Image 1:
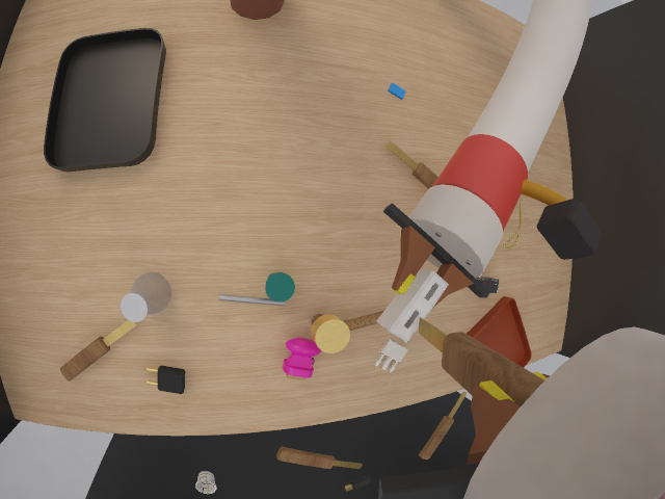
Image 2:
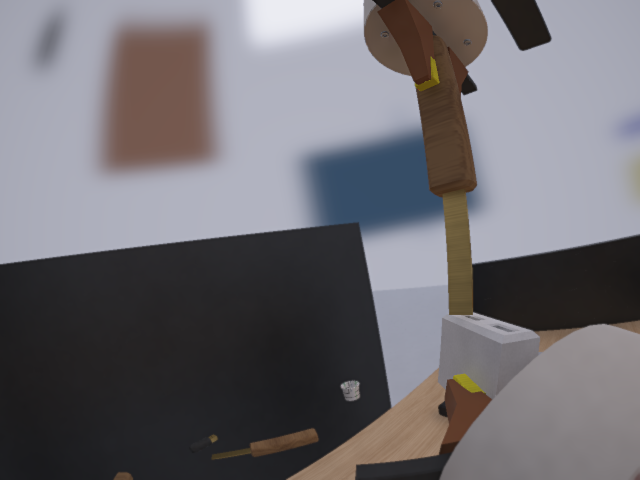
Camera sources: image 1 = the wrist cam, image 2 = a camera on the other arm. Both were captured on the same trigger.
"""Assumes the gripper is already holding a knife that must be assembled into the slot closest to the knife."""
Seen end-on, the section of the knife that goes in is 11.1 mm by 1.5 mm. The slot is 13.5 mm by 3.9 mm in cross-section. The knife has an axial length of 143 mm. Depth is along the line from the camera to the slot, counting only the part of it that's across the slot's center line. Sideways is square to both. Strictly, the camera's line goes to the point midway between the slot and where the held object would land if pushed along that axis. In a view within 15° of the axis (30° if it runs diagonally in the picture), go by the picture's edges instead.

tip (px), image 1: [419, 324]
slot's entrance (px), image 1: [412, 319]
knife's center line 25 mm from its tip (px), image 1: [433, 335]
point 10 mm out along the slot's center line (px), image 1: [418, 321]
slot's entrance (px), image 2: [473, 317]
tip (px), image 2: [460, 315]
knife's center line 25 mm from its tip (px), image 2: [459, 256]
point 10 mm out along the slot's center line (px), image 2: [473, 294]
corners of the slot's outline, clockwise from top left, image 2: [462, 315], [469, 314], [484, 319], [476, 320]
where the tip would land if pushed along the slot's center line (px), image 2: [460, 318]
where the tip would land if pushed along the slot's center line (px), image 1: [418, 324]

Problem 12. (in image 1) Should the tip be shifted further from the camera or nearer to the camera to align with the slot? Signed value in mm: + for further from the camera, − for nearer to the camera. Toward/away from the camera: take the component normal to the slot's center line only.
-5.9

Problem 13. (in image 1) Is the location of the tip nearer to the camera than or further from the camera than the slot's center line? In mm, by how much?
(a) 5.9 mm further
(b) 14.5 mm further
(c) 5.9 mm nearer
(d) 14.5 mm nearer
a

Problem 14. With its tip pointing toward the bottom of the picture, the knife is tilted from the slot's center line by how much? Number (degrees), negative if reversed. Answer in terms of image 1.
-5.8

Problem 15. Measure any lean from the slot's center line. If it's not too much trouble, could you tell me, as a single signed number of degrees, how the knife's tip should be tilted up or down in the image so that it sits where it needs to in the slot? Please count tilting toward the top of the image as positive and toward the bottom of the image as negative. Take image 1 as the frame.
-5.8°

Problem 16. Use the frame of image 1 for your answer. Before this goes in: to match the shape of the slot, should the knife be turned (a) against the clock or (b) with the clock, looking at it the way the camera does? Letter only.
b

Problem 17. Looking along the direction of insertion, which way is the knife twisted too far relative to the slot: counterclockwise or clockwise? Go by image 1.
counterclockwise

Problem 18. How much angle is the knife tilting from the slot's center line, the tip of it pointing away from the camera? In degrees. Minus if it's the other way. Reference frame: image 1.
1.5
